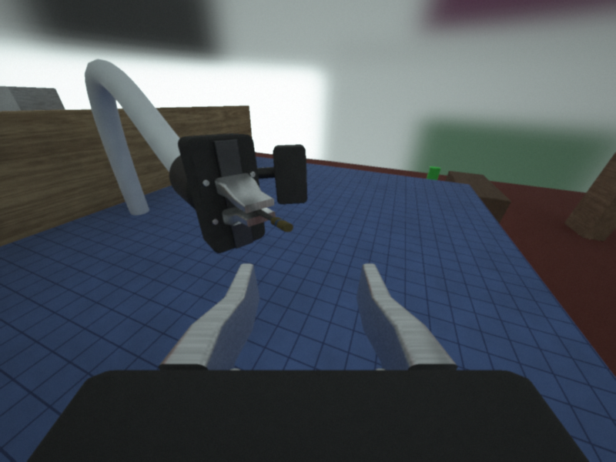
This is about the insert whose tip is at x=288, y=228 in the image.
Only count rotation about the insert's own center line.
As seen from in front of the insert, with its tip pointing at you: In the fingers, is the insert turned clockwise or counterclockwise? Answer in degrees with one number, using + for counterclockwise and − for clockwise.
-19
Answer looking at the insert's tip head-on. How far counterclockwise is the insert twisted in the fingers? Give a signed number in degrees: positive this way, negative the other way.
-19
